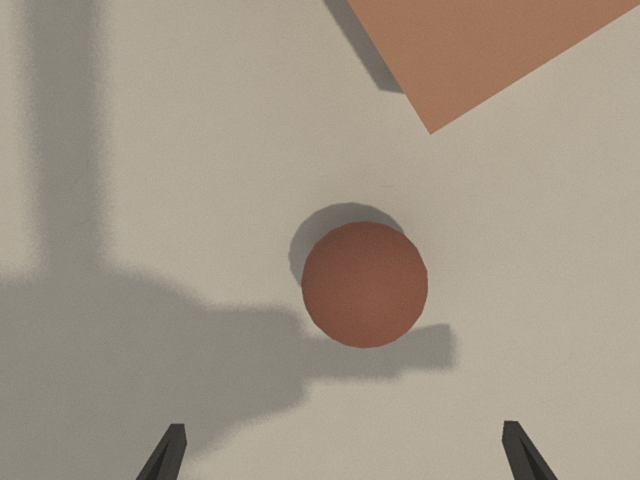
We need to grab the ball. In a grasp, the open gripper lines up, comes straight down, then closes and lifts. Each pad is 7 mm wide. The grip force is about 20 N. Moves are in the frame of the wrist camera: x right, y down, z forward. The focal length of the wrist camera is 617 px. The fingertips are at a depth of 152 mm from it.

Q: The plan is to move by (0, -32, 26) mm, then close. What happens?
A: It's held firmly, and lifts cleanly.
